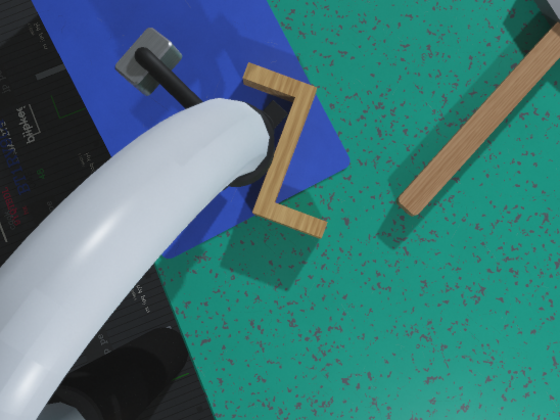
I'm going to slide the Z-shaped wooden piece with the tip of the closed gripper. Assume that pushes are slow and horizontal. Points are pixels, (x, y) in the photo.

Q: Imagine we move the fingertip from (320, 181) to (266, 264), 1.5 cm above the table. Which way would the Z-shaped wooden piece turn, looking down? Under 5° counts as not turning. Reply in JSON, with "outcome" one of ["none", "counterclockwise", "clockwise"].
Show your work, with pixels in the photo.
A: In the photo, it goes mostly down.
The center of mass is at (284, 151).
The push's line passes right of the center of mass.
Pushing down, right of the center of mass, turns it clockwise.
Answer: {"outcome": "clockwise"}
